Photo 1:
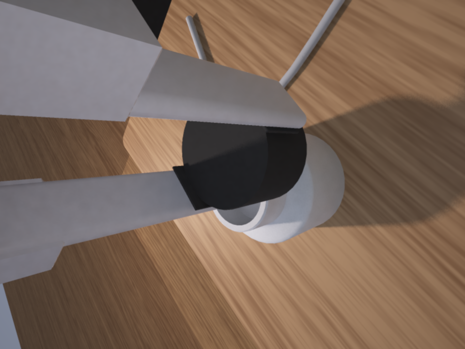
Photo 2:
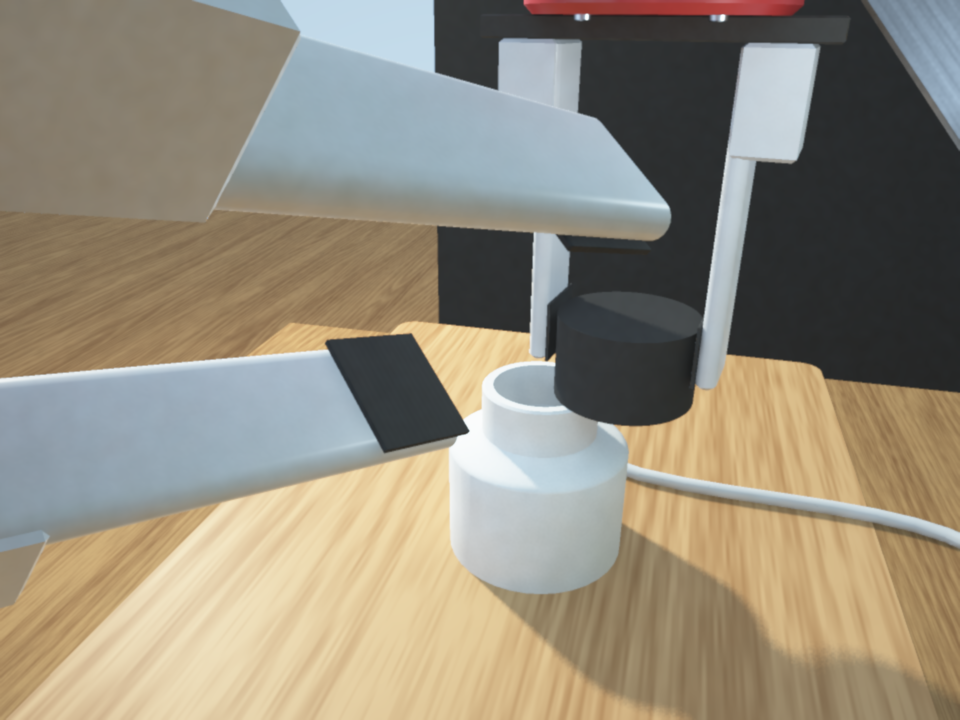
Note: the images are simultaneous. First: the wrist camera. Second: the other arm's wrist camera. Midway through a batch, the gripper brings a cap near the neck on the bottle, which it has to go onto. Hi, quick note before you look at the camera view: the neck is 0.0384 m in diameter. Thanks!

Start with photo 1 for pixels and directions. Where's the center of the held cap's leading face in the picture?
(261, 150)

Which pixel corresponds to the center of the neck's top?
(234, 193)

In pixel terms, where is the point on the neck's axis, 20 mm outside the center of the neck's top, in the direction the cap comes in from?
(204, 199)

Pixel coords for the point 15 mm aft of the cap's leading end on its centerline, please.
(239, 150)

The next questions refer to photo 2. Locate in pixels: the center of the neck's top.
(541, 384)

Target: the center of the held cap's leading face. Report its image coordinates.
(622, 393)

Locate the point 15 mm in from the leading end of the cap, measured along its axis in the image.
(626, 350)

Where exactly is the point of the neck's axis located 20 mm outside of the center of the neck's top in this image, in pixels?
(543, 327)

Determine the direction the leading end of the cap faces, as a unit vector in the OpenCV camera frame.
[-0.01, 0.91, 0.41]

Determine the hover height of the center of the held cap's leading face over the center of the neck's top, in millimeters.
0.2

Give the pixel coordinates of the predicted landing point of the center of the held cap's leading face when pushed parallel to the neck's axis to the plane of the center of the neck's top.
(622, 393)

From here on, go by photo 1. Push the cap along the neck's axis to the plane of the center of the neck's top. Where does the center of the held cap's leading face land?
(261, 150)

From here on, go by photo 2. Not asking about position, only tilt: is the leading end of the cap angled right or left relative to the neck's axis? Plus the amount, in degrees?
0°

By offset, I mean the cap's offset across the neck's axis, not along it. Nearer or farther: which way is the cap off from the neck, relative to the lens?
Nearer

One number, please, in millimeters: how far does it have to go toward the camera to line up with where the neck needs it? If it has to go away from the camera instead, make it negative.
-2.2 mm

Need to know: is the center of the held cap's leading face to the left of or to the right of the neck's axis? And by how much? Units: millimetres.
26.1 mm right

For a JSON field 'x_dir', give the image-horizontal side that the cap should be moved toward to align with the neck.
left

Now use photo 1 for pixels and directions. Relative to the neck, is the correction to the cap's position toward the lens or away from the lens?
Away from the lens

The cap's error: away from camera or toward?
Toward the camera.
